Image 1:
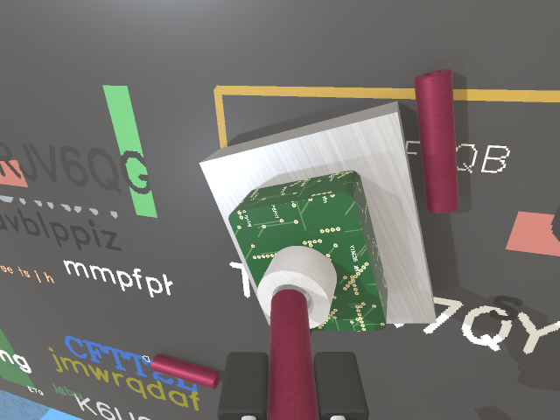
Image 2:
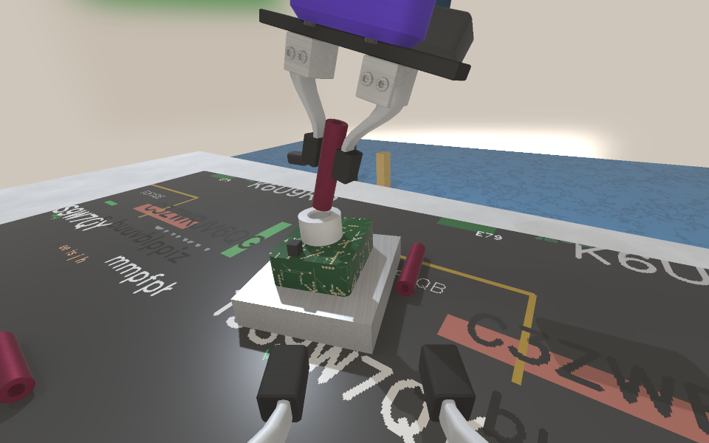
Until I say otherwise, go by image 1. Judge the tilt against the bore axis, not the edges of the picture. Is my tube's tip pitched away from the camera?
Yes.

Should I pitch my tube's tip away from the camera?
No.

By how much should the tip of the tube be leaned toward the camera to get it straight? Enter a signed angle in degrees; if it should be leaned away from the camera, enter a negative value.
7°

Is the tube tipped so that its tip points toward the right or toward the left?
Its tip points toward the left.

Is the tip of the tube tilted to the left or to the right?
The tip is tilted to the left.

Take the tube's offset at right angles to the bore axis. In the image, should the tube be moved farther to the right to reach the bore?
Yes

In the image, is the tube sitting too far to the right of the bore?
No

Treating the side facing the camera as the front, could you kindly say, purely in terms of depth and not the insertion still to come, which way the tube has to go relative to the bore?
Toward the back

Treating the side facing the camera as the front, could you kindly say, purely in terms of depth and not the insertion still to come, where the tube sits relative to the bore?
In front of it

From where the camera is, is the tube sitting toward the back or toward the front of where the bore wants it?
front
